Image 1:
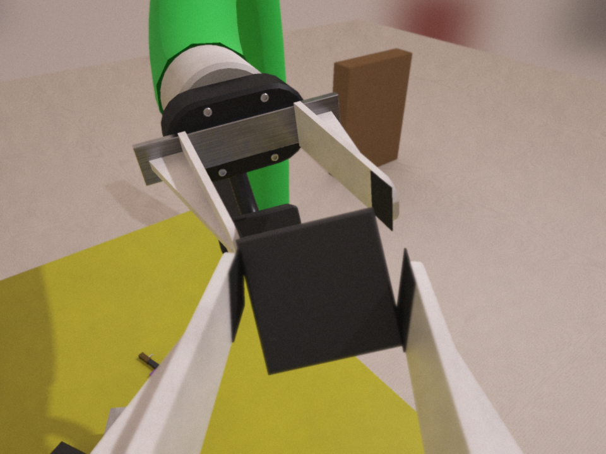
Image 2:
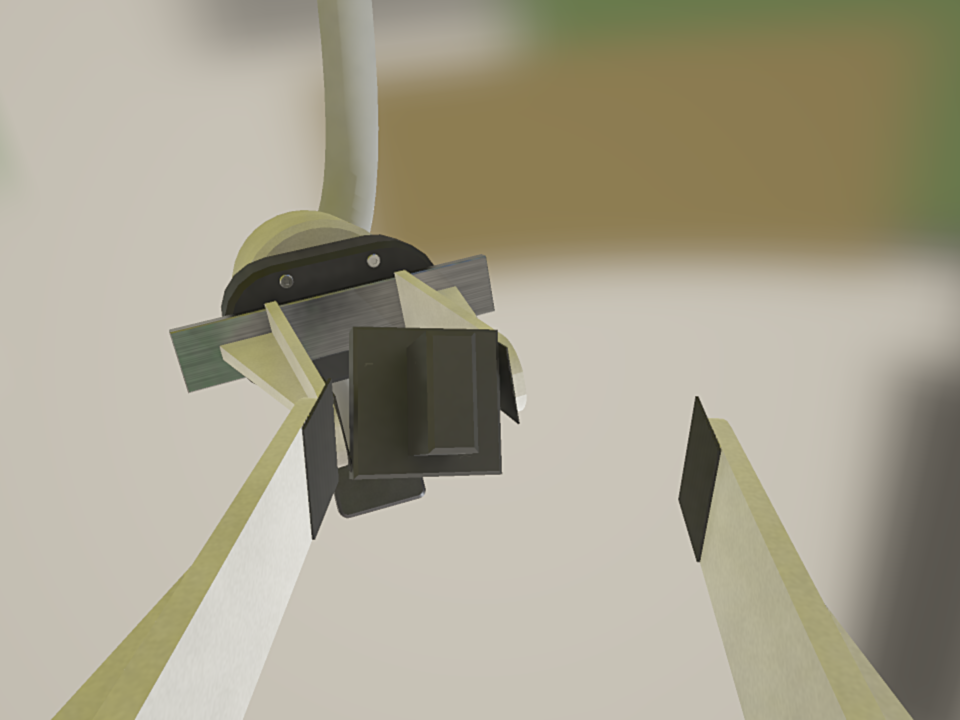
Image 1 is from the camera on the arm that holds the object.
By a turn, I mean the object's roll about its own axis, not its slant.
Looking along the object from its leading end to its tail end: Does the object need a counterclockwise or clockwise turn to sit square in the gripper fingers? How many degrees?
16° counterclockwise

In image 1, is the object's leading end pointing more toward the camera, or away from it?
Away

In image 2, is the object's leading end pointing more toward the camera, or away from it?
Toward
